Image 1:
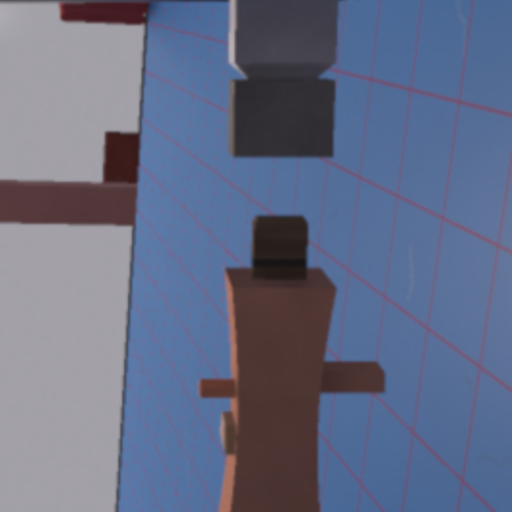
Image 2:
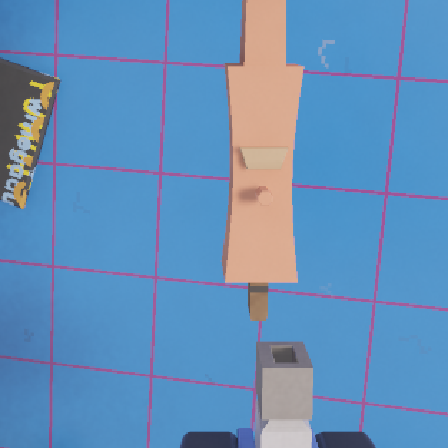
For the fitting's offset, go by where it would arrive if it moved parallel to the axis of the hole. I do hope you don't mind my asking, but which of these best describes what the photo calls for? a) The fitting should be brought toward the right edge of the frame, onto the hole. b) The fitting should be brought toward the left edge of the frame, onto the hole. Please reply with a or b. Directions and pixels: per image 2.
a
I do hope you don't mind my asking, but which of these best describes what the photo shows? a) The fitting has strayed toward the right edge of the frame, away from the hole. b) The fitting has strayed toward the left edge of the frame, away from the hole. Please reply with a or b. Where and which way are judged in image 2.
b
